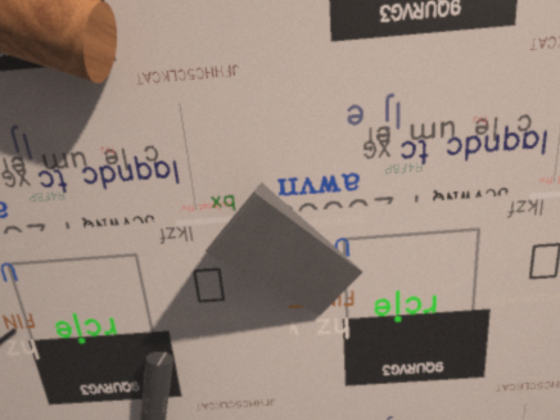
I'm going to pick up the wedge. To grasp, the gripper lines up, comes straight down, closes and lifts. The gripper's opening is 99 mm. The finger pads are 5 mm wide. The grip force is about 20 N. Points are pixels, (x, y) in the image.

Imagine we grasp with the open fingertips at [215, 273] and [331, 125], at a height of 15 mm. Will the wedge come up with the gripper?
Yes.
